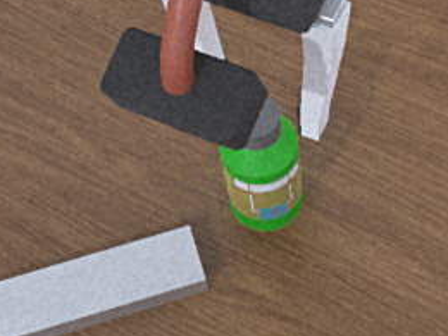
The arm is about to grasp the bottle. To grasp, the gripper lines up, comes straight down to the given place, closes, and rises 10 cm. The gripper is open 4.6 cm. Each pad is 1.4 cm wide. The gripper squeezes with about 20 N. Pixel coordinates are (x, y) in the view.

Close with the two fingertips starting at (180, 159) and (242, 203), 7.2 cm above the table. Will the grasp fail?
Yes.
